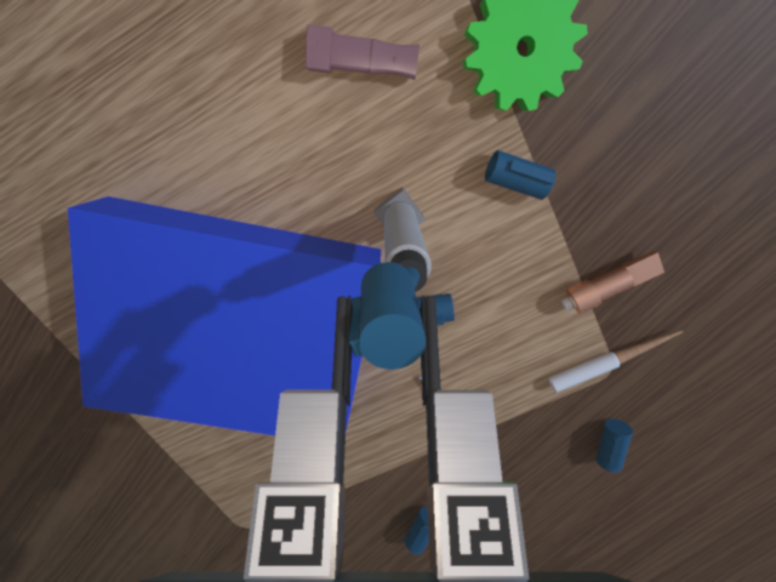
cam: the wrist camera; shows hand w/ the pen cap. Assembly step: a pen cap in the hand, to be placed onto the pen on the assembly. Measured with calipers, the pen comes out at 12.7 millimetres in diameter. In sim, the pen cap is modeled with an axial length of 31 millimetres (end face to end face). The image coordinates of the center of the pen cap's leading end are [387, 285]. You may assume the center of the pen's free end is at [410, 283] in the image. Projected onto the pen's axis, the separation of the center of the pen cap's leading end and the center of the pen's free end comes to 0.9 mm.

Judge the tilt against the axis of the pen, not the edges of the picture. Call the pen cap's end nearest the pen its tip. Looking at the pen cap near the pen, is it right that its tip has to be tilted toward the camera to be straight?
No
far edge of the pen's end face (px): [411, 289]
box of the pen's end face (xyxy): [404, 277, 417, 289]
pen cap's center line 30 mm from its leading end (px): [392, 341]
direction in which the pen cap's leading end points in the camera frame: [-0.04, -0.45, 0.89]
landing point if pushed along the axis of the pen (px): [387, 284]
